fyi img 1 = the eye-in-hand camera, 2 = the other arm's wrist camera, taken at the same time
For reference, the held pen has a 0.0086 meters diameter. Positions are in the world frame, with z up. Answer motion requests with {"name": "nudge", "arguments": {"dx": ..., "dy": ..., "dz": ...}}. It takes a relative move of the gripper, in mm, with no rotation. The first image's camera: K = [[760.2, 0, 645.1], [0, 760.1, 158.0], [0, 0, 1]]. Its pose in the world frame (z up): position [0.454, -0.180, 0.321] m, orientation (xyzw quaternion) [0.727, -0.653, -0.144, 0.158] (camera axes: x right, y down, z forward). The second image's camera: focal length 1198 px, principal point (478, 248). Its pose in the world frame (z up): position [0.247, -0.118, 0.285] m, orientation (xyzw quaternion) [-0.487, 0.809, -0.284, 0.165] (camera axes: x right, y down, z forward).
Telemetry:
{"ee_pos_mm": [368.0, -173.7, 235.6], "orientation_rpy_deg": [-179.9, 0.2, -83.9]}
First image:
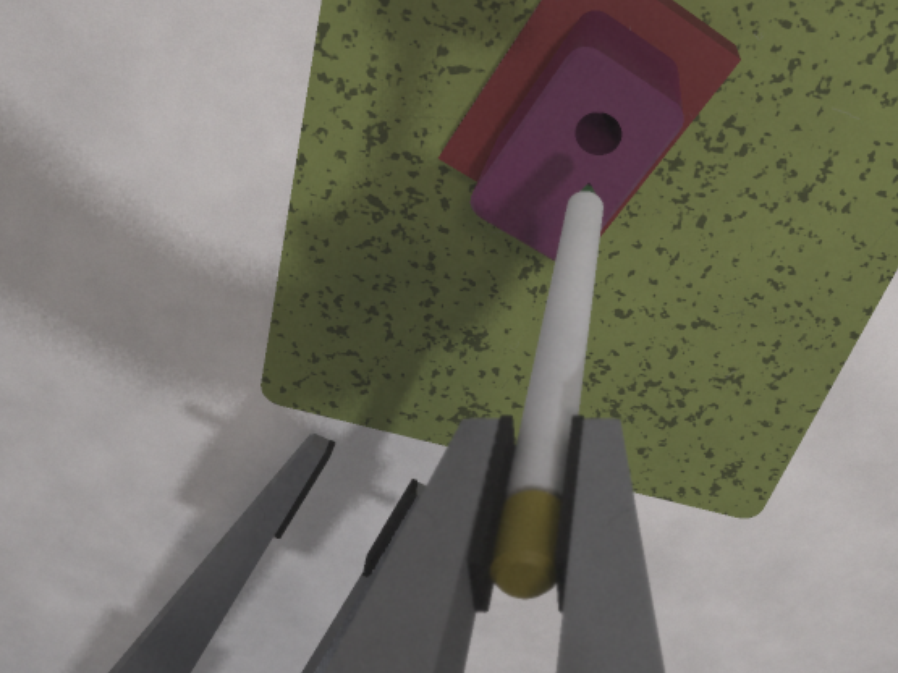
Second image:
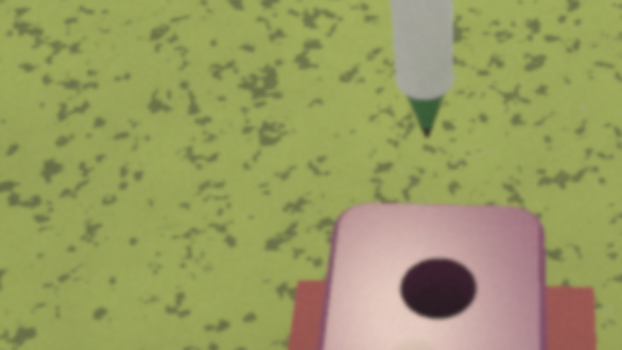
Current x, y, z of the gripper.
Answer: [368.0, -173.7, 235.6]
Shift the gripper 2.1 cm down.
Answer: {"name": "nudge", "arguments": {"dx": 0.0, "dy": 0.0, "dz": -21.0}}
